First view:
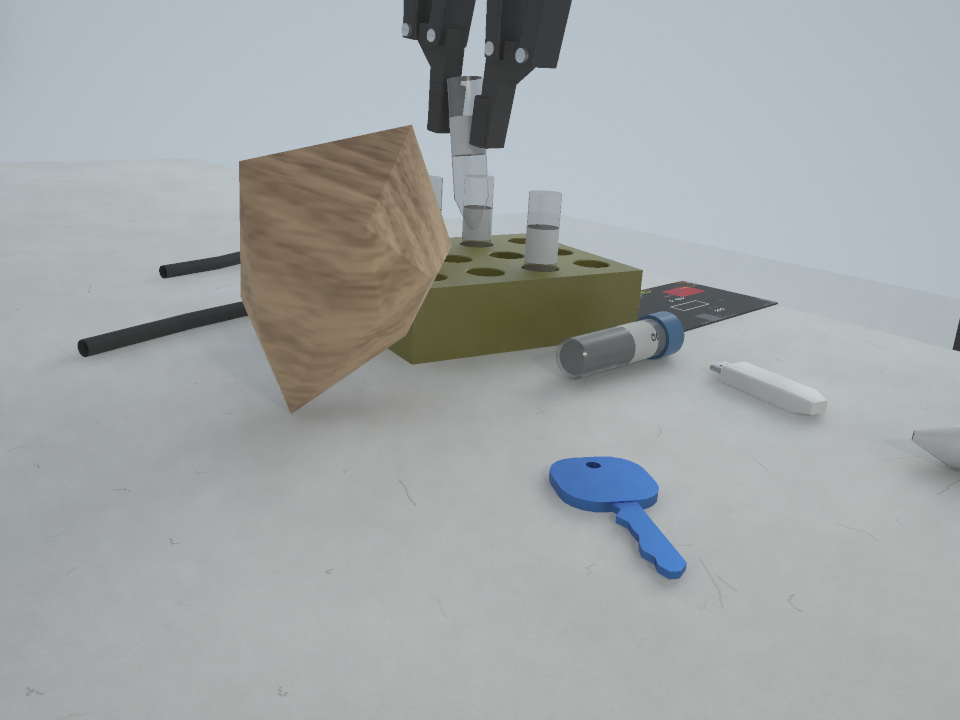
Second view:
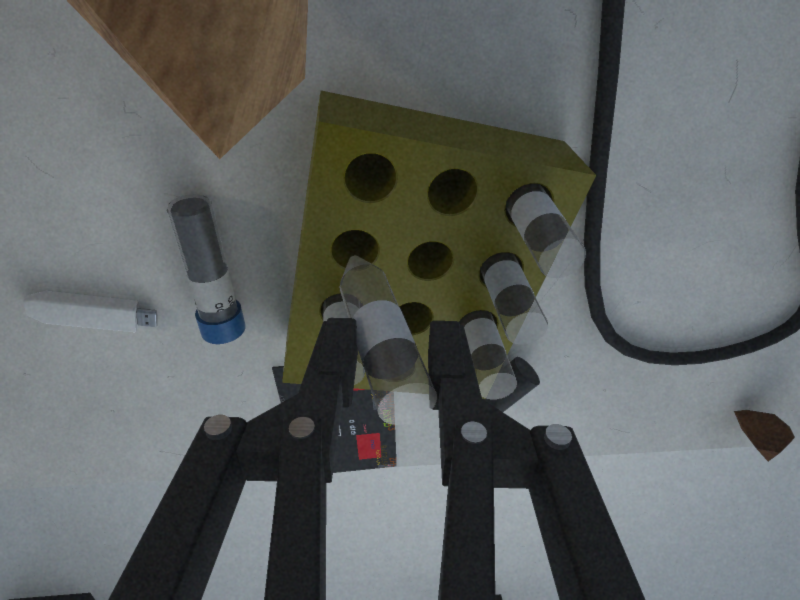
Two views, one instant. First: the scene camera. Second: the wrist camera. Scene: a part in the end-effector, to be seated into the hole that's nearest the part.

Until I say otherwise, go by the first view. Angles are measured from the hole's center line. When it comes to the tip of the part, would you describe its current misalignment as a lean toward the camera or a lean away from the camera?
Toward
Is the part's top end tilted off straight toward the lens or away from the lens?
Away from the lens, 8 degrees.
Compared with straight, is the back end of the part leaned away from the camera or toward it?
Away from the camera
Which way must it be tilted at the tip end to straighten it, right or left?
left
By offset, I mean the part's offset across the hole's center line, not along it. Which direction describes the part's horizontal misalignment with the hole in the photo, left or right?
Left
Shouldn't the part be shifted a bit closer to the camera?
No
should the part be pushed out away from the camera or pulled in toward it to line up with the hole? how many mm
pushed out away from the camera, 5.9 mm
